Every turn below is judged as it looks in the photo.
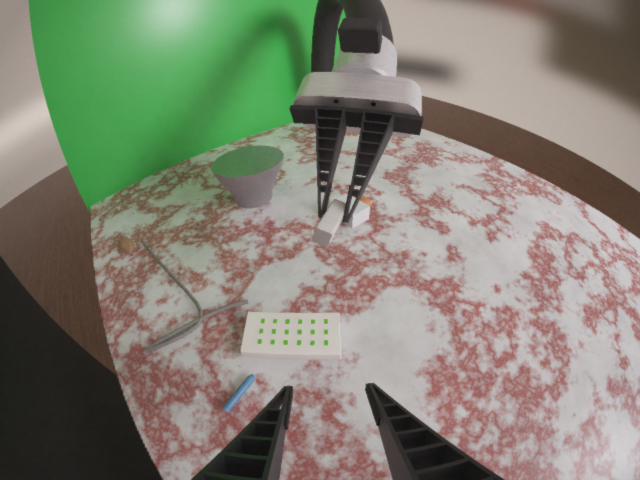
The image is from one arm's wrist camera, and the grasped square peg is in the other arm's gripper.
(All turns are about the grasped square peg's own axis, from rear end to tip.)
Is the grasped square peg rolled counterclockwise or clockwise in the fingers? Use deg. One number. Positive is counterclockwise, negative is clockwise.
-14

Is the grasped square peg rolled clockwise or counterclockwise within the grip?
Clockwise
